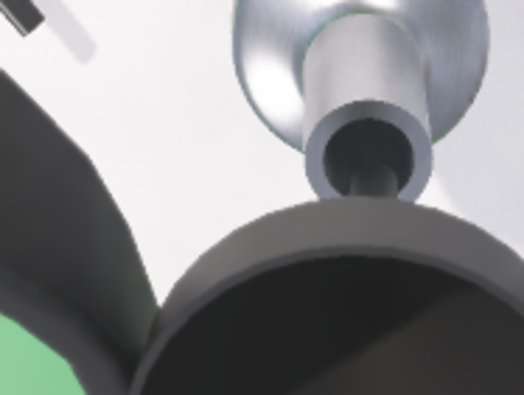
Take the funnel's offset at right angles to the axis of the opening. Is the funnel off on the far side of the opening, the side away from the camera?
Yes

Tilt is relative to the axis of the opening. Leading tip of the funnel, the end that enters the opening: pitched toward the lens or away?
Away

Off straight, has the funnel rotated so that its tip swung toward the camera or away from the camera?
Away from the camera

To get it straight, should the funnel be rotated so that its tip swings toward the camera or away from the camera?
Toward the camera

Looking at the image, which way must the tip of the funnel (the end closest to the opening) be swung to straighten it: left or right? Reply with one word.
left

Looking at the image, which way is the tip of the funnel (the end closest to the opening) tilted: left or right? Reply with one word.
right
